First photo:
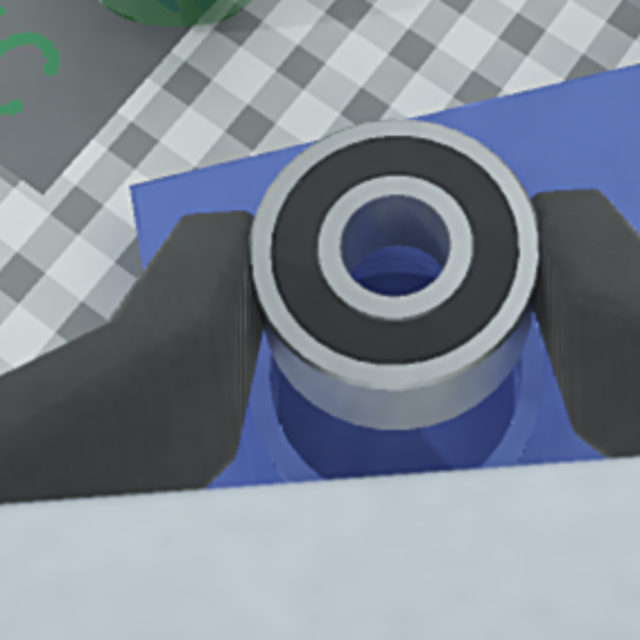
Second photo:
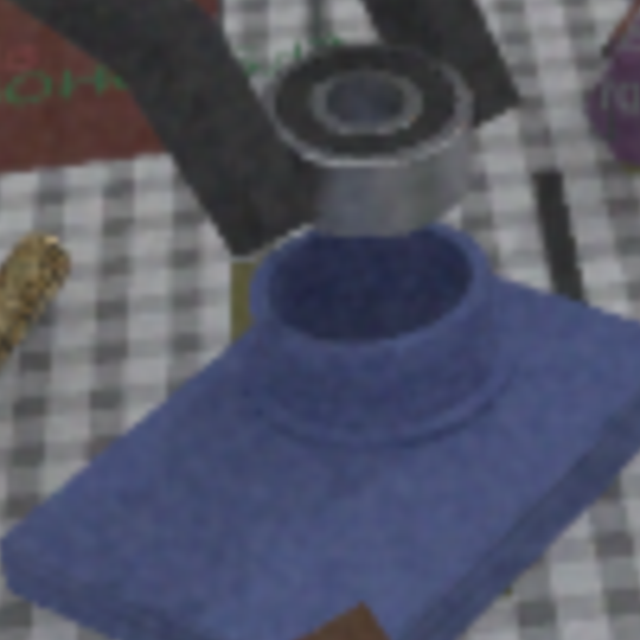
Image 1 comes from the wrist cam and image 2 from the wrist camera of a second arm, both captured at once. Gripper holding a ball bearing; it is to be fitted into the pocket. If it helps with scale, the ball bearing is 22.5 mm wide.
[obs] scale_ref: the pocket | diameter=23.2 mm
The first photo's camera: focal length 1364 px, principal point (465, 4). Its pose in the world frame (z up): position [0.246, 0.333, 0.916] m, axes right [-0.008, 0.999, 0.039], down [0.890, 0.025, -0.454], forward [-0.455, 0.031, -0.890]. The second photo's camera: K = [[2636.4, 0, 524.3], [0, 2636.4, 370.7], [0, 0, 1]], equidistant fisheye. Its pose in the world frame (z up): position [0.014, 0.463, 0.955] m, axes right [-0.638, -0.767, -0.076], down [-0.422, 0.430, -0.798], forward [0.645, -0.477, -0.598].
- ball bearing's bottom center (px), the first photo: (398, 293)
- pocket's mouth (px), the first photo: (396, 367)
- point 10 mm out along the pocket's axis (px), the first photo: (395, 341)
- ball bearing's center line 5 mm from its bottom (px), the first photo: (396, 268)
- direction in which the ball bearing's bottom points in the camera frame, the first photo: [-0.02, 0.57, 0.82]
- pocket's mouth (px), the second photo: (369, 281)
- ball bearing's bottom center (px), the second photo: (366, 172)
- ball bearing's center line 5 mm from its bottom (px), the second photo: (366, 135)
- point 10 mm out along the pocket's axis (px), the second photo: (359, 206)
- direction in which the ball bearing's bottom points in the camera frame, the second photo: [-0.02, 0.74, 0.67]
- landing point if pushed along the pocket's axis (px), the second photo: (382, 291)
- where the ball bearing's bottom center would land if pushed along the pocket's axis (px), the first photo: (398, 338)
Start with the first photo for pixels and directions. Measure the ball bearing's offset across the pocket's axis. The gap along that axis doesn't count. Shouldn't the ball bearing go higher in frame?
No
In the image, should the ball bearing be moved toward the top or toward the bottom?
Bottom
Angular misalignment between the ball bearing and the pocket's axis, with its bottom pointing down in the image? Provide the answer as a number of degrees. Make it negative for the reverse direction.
8
